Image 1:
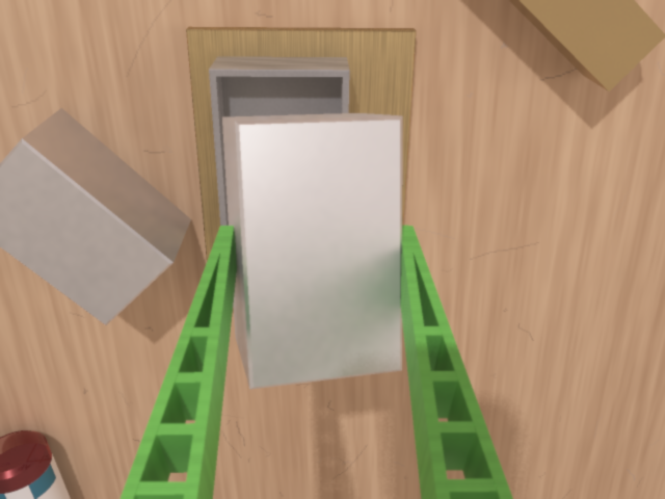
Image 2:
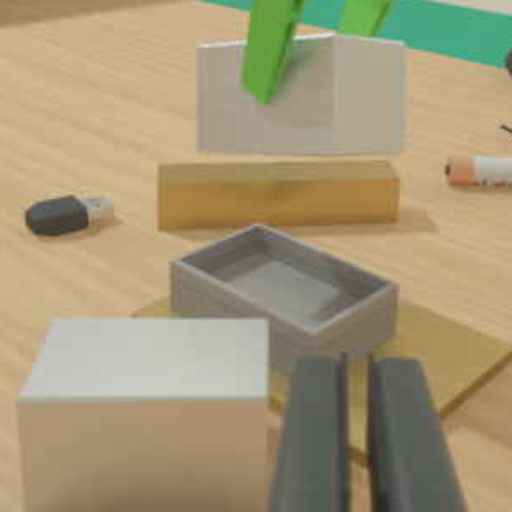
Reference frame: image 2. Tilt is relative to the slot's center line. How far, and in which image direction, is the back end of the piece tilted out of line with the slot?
2.3° to the left
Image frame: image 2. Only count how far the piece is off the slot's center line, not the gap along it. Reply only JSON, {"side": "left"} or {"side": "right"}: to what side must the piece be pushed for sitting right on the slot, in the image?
{"side": "left"}
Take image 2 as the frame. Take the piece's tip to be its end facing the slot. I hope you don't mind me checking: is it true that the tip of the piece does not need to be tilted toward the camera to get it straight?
Yes
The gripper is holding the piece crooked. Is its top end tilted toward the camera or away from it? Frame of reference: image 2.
away
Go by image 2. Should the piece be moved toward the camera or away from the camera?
toward the camera
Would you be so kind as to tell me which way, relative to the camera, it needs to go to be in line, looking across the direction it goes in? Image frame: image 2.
Toward the camera
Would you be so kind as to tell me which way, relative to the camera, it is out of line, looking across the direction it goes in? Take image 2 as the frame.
Away from the camera
